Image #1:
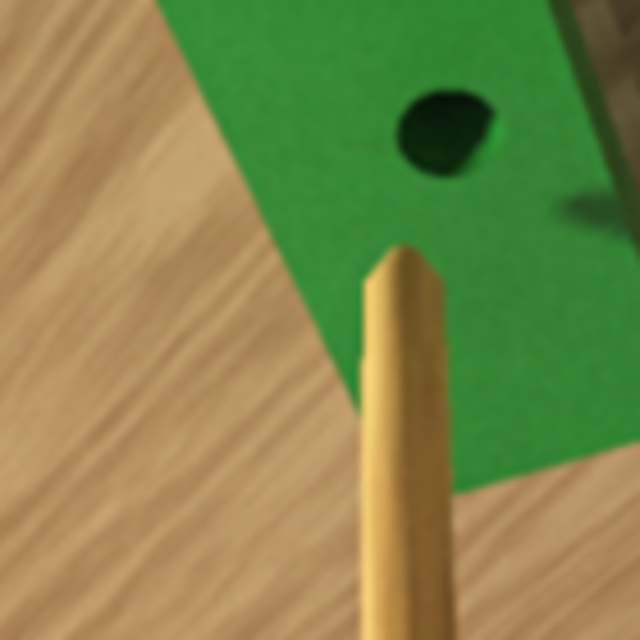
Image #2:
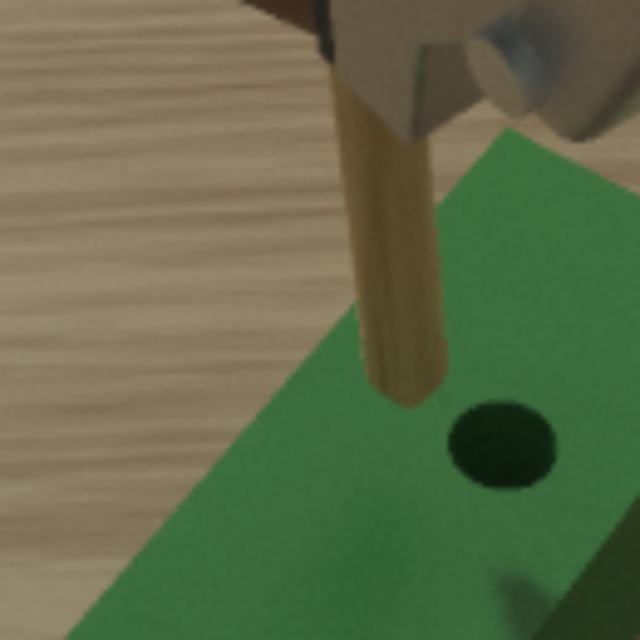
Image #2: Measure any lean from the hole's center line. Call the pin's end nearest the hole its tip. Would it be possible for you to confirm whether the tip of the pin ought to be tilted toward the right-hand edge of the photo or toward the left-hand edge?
It ought to be tilted toward the left-hand edge.

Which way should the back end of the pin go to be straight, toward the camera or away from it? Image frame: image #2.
Away from the camera, by 4°.

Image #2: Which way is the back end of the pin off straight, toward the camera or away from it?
Toward the camera, by 4°.

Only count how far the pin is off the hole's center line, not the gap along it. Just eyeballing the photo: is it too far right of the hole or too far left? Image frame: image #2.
It's too far left.

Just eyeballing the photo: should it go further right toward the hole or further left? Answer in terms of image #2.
It should go further right.

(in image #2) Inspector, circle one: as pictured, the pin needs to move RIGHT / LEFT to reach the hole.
Right

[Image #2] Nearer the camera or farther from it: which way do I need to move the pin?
Farther from it.

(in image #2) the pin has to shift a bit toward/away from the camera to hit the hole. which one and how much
away, 2 mm

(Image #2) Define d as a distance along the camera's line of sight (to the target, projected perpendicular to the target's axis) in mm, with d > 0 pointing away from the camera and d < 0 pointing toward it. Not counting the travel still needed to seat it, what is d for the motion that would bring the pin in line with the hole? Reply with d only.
2
